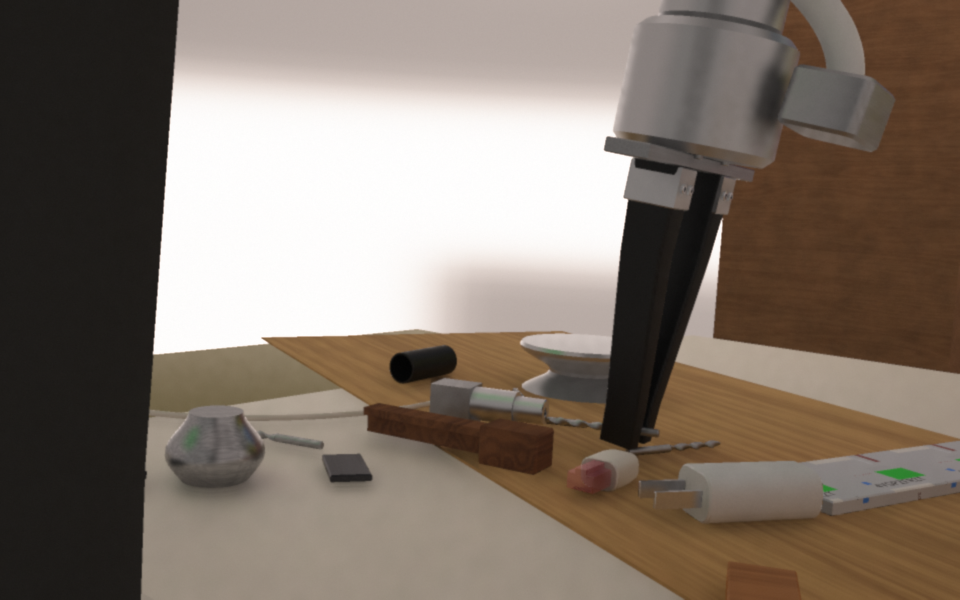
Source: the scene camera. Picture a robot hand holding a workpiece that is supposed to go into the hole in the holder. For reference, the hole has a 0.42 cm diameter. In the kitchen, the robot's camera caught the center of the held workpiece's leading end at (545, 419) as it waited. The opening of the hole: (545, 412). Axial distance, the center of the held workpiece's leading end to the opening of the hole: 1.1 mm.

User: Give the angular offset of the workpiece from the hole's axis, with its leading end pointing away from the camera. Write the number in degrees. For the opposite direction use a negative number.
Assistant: 3

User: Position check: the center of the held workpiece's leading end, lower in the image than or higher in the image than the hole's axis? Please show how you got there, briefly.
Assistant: Leading end at (545, 419), hole at (545, 412)
Gap along the axis ≈ 1.1 mm
Pushed straight in, it lands at (543, 419)
Its miss has a component of 6.8 px down in the image
Scale that way ≈ 2.12 px/mm
Offset = 6.8 / 2.12 = 3.2 mm
Answer: Lower

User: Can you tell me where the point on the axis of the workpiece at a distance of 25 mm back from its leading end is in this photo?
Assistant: (596, 425)

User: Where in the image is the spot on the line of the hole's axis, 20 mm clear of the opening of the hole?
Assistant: (586, 418)
